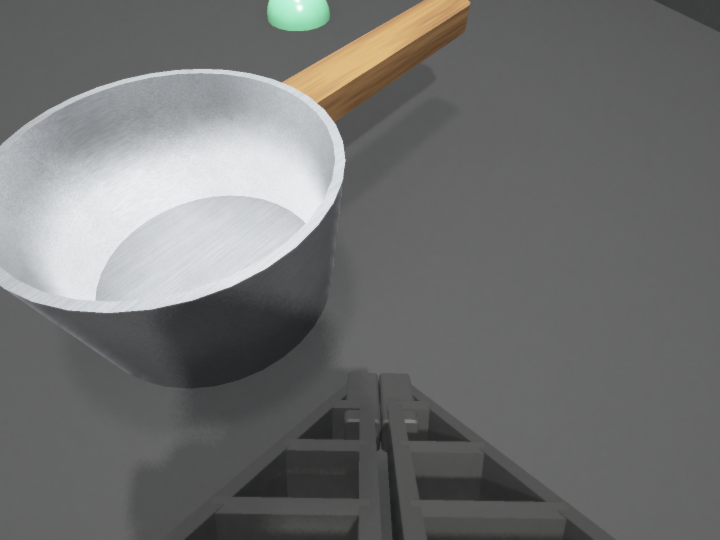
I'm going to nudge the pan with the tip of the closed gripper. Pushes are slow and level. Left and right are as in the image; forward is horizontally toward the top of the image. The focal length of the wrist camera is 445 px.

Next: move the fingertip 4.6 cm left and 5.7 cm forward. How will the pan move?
It slides along with almost no turn.

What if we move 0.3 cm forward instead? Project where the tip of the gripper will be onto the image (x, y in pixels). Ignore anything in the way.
(378, 376)

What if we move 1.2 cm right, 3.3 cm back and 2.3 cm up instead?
(456, 508)

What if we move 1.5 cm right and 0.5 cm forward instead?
(431, 368)

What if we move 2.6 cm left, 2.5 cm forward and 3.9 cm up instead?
(268, 215)
